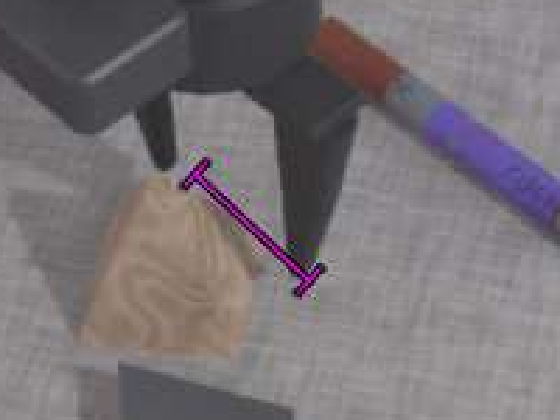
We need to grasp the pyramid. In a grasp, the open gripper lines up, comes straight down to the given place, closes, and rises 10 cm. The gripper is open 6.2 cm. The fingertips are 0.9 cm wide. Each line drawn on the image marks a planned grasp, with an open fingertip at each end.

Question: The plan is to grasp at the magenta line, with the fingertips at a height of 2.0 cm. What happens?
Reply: A finger catches its edge, and pushes it aside.
